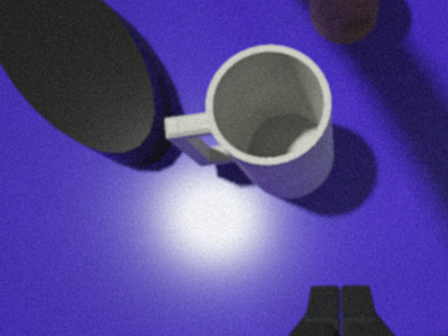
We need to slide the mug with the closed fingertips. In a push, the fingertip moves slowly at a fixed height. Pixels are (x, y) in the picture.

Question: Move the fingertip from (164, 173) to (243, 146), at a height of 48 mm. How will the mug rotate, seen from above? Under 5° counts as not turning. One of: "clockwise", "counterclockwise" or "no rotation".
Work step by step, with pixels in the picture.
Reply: In the picture, it goes mostly right.
The center of mass is at (271, 137).
The push's line passes through the center of mass.
Pushing right, through the center of mass, slides it with almost no turn.
Answer: no rotation
